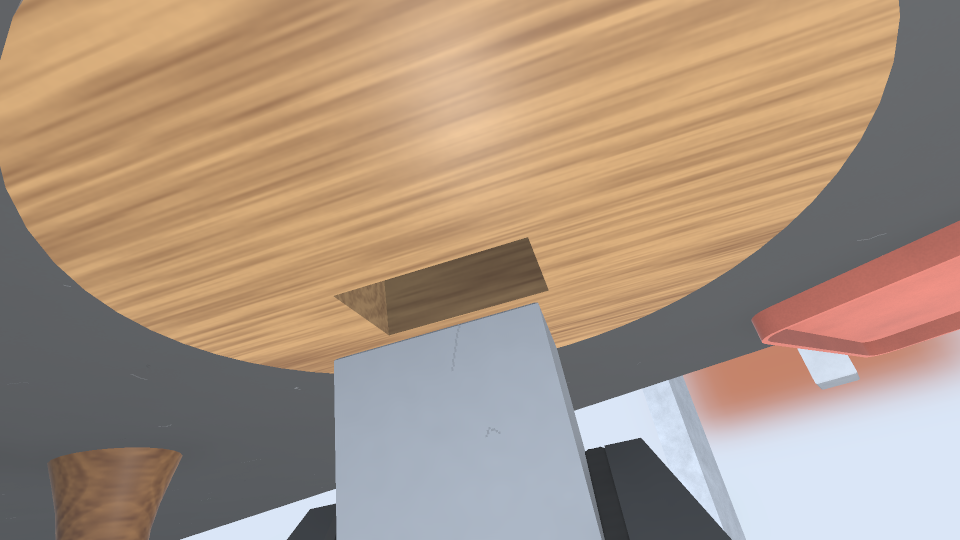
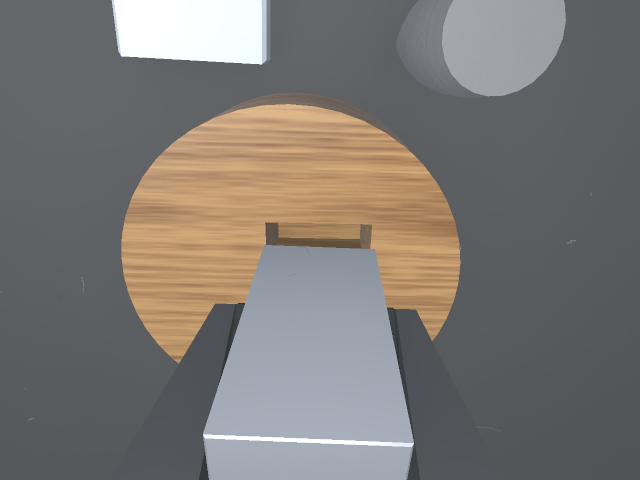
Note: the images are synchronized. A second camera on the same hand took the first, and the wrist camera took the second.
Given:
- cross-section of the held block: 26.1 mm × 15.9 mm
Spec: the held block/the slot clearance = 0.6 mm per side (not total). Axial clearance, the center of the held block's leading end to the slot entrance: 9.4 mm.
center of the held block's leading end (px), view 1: (453, 351)
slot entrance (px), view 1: (448, 293)
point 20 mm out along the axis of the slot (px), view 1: (470, 433)
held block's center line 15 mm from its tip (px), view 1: (471, 470)
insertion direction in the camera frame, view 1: [-0.17, -0.86, 0.48]
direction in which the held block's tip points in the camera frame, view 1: [-0.17, -0.84, 0.52]
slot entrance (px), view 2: (318, 253)
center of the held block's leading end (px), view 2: (318, 275)
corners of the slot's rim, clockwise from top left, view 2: (265, 222), (372, 224), (367, 282), (267, 280)
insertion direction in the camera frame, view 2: [0.01, -0.40, 0.92]
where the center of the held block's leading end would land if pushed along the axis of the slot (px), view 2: (319, 258)
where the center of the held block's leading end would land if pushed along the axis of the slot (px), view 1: (443, 289)

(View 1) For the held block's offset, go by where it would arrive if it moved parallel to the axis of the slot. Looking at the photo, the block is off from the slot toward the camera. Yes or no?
Yes

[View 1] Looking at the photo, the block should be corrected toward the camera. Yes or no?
No

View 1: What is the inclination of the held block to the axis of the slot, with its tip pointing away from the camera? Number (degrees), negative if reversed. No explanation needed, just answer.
2

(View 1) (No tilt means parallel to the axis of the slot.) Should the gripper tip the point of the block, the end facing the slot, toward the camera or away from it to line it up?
Toward the camera

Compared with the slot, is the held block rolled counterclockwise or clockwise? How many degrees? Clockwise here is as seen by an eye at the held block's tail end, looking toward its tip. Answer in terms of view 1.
clockwise, 1°

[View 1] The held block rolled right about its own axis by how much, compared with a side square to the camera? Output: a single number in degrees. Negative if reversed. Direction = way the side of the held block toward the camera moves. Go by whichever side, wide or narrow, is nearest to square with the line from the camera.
-15

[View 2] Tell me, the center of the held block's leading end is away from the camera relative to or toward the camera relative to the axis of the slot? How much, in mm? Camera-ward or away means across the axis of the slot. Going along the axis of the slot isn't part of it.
away, 1.4 mm

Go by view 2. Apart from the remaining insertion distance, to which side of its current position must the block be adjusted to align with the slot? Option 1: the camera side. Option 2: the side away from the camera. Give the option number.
1
